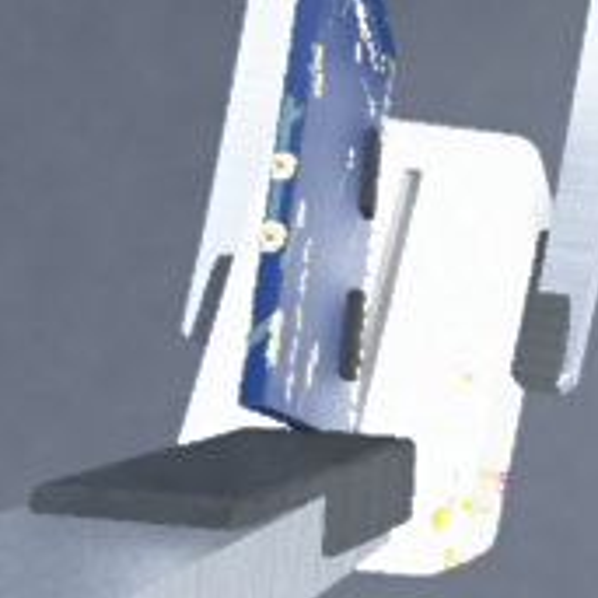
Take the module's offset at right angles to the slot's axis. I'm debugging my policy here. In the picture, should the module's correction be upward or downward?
Downward
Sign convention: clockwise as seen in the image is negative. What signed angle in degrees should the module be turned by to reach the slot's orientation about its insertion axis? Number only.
-8
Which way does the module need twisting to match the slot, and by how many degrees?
Clockwise, 8°
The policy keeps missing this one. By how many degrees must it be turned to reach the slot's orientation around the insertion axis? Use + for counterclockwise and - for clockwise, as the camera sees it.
-8°
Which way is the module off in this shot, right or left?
It's off to the right.
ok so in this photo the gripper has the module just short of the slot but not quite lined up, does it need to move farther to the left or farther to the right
farther to the left
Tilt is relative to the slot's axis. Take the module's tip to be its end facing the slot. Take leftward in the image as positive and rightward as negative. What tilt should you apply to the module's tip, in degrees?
-6°
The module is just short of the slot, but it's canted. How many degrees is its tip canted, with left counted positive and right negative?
+6°
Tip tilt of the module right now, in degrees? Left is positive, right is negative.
+6°
